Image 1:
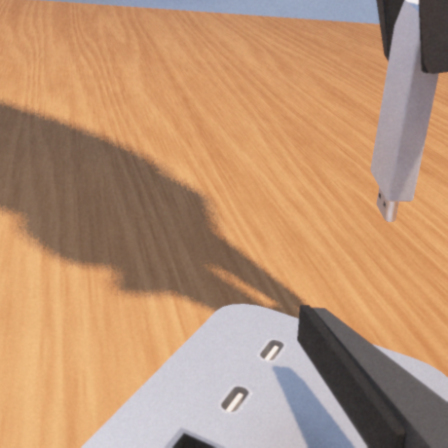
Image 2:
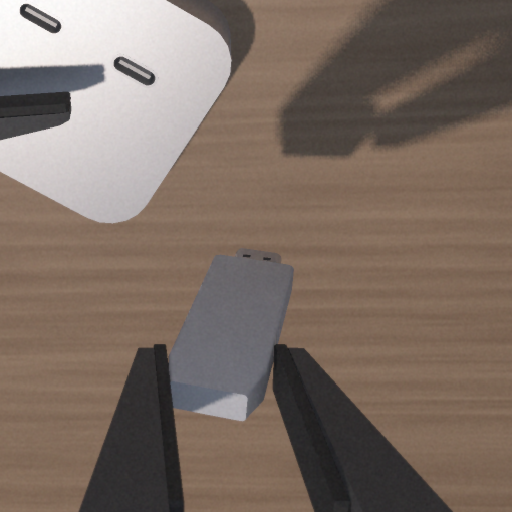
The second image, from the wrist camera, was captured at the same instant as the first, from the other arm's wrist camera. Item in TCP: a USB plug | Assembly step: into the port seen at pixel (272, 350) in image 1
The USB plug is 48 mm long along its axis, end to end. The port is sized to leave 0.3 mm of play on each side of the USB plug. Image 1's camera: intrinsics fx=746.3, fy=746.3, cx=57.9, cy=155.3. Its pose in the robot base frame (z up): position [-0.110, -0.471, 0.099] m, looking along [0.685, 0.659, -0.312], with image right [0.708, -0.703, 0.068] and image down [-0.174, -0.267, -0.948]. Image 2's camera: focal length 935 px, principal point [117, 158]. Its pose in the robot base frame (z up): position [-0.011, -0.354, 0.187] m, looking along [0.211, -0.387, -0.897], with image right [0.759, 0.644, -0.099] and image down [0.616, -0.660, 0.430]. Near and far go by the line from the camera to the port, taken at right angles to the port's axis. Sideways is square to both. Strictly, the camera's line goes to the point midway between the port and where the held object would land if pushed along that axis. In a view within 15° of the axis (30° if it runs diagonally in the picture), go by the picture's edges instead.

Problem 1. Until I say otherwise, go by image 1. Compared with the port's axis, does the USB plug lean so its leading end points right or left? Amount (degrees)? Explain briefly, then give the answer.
Leading end at [385, 212]
30 mm back along its center line: [408, 90]
If it were straight, that would be at [414, 82]
The difference has a component of 5.8 px left
At about 5.23 px/mm, that's 5.8 / 5.23 = 1.1 mm
Its back end leans asin(1.1 / 30) = 2° that way, so its leading end points right
=> right, 2 degrees
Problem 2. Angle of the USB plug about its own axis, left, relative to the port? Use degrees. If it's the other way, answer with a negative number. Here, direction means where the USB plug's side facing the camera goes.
-29
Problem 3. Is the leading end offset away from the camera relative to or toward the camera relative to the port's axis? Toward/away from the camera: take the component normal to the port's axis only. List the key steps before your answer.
Image 1: leading end at [385, 212], port at [272, 350]
Image 2: leading end at [259, 256], port at [134, 71]
Let g be the gap along the axis, d the offset away from image 1's camera, and s the offset to the right in image 1
s ≈ 16.8 mm
In image 1 it looks 35.6 mm out along the axis: 0.86 g + 0.5 d - 0.03 s = 35.6
In image 2 it looks 29.9 mm across the axis (right is positive): 0.99 d - 0.12 s = 29.9
Solving: g = 23.2 mm, d = 32.2 mm
=> away
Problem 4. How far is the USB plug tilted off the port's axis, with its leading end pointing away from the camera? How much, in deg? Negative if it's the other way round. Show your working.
If it were straight, the USB plug would be seen about 71° from end-on
It's seen about 59° from end-on
Its back end leans 71 - 59 = 12° toward the camera, so its leading end points away from the camera
=> 12
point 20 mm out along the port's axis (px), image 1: [288, 262]
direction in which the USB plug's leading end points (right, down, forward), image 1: [0.05, 0.88, 0.48]
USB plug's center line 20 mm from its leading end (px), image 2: [240, 306]
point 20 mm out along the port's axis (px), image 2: [125, 110]
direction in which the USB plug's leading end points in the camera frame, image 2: [0.28, -0.32, 0.90]
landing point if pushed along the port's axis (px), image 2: [254, 196]
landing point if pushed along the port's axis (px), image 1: [365, 303]
